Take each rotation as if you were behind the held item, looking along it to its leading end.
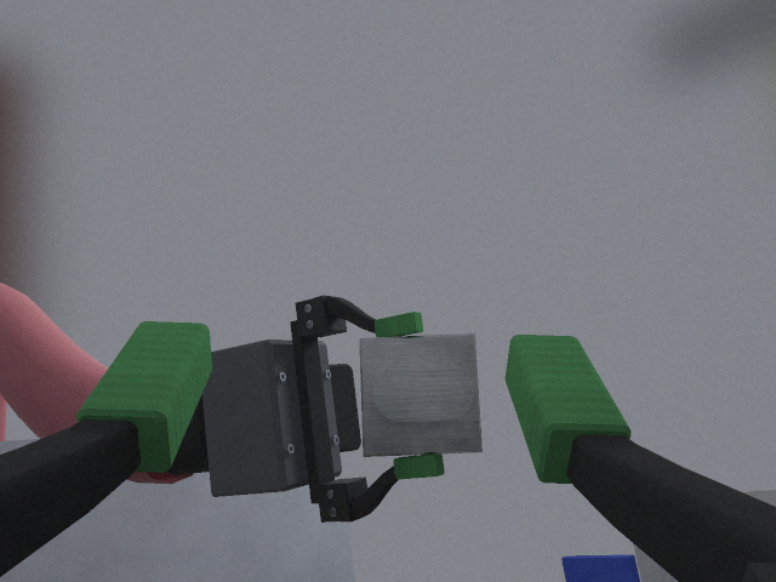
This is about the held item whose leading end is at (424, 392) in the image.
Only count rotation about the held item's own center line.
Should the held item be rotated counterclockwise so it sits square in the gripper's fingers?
no
